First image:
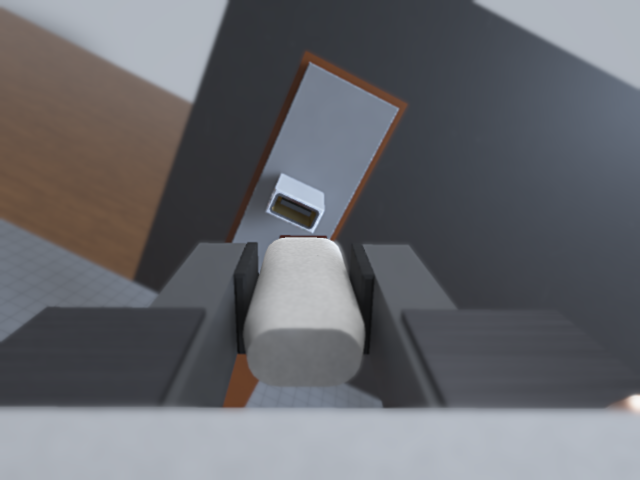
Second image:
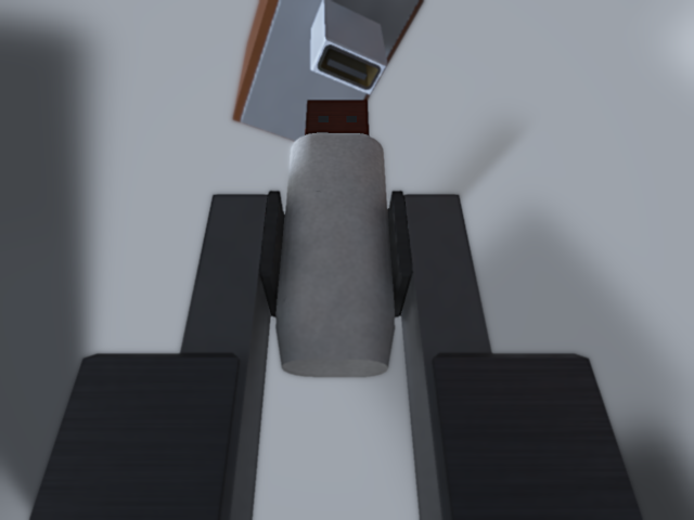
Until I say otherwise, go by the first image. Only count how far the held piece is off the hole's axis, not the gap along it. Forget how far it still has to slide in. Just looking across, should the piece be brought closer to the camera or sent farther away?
closer
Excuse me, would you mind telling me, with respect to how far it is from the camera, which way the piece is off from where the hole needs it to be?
Too far from the camera
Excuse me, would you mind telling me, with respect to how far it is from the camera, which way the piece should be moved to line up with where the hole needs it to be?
Nearer the camera
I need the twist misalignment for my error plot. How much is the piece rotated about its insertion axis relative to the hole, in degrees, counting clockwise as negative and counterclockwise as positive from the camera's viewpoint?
24.6°
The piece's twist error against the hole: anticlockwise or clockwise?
The twist error is anticlockwise.
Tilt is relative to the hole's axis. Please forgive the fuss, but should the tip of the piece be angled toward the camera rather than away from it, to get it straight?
Yes
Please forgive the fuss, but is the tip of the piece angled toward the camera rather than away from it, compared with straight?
No
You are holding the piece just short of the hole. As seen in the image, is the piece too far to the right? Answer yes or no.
Yes
